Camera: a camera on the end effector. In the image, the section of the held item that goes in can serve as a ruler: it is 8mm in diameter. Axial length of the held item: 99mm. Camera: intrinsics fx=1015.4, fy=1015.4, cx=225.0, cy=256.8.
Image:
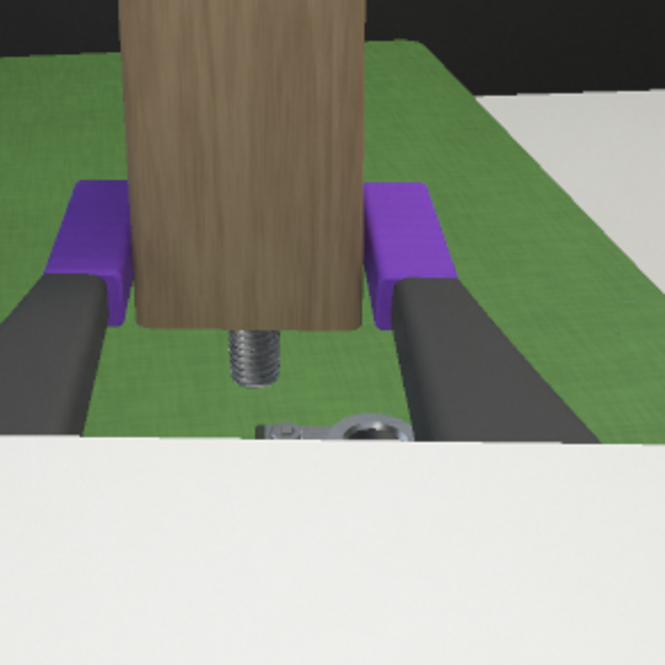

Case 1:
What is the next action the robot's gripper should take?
Swing the held item's back end 2 degrees away from the viewer, pivoting on its tip. Shift the held item 19.5 mm to the right and 2.1 mm toward the viewer. Then slide it straight in.
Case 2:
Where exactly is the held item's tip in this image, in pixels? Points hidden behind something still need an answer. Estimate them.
(255, 374)
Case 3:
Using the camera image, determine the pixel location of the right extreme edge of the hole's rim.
(405, 445)
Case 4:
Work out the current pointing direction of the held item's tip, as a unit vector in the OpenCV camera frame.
[0.03, 0.85, 0.52]
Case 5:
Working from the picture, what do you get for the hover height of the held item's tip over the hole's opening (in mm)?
10.5 mm
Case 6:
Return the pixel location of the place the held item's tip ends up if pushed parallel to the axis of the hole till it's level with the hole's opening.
(254, 426)
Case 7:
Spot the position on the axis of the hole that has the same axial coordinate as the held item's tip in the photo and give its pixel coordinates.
(380, 390)
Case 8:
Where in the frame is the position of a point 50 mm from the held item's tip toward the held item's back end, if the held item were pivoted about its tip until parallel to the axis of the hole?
(259, 67)
